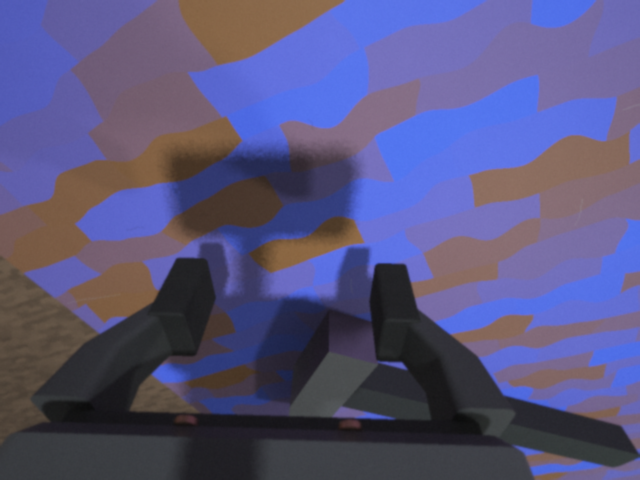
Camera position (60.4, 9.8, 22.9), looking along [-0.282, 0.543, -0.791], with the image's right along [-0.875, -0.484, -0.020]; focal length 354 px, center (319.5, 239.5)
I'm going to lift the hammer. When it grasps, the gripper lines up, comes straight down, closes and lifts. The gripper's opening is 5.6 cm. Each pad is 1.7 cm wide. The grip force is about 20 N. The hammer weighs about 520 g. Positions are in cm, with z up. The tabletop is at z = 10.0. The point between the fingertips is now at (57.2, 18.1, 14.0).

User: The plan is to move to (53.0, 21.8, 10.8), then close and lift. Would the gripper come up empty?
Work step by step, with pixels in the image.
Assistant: Open fingertips: (283, 311) and (393, 315)
Their height above the table: 0.8 cm
Way in: clear.
The fingers overlap it by 1.8 cm from their tips.
They only catch its edge, so the first finger pushes it aside.
Answer: Yes.
